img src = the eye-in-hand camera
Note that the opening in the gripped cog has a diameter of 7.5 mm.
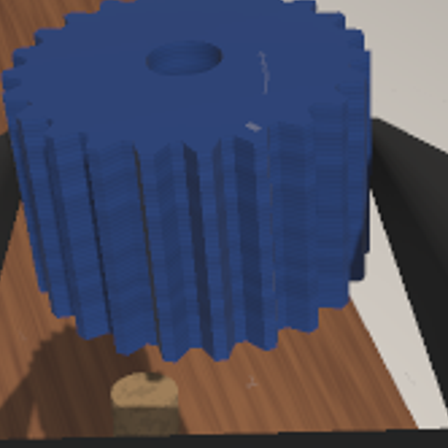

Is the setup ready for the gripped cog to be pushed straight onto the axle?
Not yet. Swing the gripped cog's tail end 3 degrees to the right and 9 degrees away from the viewer, pivoting on its leading end. Shift the gripped cog 6.7 mm to the left and 4.9 mm toward the viewer. Then slide it straight on.
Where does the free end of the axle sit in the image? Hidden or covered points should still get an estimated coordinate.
[144, 391]
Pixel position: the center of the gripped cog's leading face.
[201, 248]
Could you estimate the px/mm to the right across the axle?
9.3
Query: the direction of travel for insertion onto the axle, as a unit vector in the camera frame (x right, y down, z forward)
[0.04, 0.93, 0.37]
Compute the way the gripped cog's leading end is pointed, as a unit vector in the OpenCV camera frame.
[0.09, 0.85, 0.51]
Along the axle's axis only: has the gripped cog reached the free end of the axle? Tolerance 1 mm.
No
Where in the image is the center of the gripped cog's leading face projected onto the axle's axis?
[138, 272]
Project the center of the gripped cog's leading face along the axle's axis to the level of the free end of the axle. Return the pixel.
[204, 363]
